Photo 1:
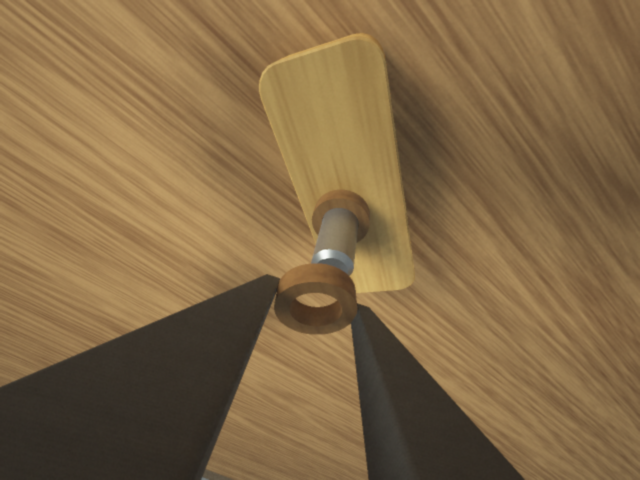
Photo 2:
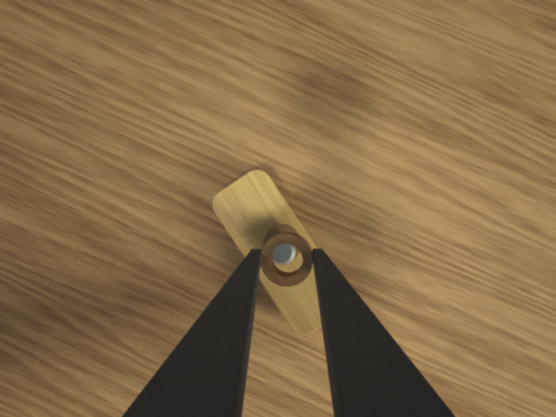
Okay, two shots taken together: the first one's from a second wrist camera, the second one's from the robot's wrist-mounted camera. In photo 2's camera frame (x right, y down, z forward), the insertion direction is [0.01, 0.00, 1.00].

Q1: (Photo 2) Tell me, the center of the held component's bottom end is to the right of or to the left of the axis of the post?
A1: Right

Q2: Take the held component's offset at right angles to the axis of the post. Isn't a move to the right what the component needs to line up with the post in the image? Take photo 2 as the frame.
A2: No

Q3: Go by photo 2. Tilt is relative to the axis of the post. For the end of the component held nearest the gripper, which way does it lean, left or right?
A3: left

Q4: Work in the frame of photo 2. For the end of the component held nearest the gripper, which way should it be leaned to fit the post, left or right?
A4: right

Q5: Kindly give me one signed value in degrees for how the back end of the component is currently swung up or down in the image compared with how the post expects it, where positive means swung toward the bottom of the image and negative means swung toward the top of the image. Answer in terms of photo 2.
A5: +2.5°

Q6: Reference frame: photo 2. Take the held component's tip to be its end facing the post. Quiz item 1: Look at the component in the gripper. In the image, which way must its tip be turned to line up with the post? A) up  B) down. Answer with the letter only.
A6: B
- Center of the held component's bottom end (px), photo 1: (316, 291)
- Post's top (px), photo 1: (331, 269)
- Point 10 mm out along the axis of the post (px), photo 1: (327, 291)
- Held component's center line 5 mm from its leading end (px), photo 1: (316, 303)
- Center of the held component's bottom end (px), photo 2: (287, 256)
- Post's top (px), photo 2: (281, 252)
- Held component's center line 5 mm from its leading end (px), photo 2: (286, 259)
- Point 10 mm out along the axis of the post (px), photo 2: (280, 256)
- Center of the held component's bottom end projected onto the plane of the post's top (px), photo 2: (287, 252)
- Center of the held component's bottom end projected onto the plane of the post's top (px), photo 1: (322, 267)

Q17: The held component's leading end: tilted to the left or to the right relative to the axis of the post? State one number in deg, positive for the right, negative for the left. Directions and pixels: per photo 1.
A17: -7.6

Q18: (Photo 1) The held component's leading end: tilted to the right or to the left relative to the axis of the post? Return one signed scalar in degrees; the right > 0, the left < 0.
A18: -7.6
